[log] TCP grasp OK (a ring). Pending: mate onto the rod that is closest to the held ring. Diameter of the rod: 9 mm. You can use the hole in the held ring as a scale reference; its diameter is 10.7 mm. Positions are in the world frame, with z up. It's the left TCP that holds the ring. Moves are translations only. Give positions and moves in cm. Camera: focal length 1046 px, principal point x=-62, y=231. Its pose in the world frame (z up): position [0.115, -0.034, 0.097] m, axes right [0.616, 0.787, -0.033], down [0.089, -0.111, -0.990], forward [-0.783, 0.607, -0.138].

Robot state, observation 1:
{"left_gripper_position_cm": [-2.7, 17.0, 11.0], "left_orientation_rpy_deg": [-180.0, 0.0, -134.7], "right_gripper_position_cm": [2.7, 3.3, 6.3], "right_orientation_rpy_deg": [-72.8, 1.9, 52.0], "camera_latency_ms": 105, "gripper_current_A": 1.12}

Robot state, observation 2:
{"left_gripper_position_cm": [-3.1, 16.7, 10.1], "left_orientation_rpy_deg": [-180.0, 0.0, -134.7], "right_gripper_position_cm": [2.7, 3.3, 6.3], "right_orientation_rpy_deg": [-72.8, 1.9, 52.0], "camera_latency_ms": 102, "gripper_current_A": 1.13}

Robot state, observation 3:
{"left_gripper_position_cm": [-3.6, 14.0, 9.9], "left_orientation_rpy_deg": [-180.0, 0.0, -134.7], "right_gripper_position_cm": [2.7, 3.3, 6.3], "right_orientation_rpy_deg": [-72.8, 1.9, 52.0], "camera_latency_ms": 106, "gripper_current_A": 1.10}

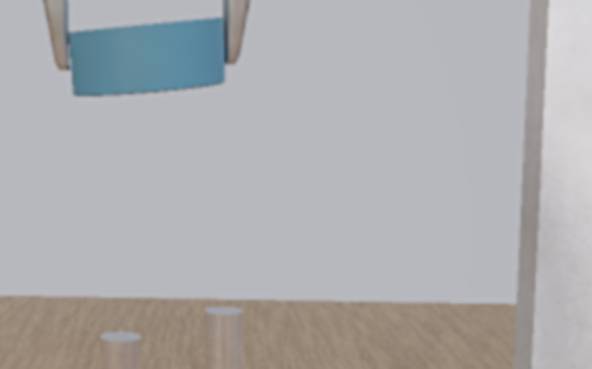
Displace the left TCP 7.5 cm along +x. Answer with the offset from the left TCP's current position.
[7.5, 0.0, 0.0]
